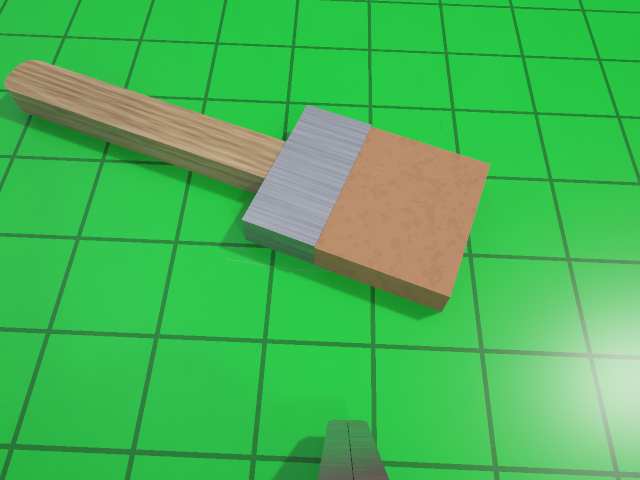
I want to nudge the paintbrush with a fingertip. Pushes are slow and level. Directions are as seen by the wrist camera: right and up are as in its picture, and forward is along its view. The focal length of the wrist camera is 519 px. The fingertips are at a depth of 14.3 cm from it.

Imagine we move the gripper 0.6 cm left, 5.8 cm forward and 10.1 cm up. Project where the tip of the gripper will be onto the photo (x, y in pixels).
[323, 113]

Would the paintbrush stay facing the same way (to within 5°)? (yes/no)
no

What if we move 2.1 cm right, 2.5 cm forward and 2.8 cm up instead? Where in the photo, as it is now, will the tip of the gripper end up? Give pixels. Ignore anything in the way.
[408, 314]

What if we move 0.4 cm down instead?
[346, 441]

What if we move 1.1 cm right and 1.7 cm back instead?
[396, 452]

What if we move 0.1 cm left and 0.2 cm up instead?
[343, 420]
